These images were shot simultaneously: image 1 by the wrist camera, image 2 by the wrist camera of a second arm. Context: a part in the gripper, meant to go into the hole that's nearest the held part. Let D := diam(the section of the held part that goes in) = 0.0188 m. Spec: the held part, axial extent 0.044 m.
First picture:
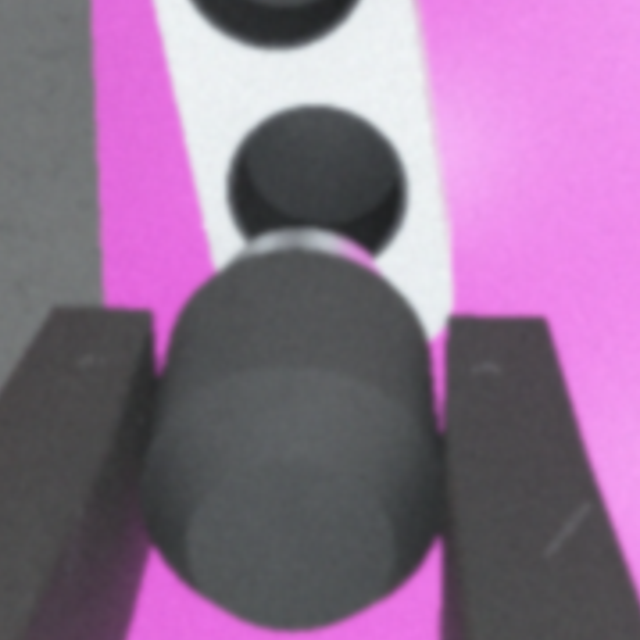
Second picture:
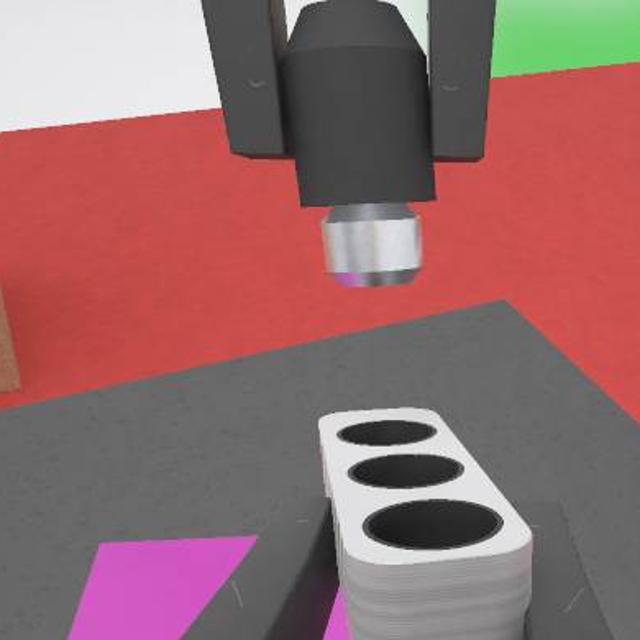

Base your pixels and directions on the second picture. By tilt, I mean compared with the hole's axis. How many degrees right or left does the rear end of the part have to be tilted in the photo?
2° right.
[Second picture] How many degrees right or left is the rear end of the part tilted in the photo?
2° left.
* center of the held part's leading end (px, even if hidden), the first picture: (302, 306)
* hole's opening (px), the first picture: (317, 193)
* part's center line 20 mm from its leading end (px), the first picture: (297, 403)
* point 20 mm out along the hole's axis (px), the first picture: (307, 266)
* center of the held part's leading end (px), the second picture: (377, 283)
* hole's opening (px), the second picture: (387, 432)
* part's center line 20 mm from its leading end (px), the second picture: (365, 167)
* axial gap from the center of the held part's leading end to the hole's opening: 29.5 mm
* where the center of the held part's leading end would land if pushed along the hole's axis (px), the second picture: (387, 432)
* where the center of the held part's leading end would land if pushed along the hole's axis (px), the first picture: (317, 192)
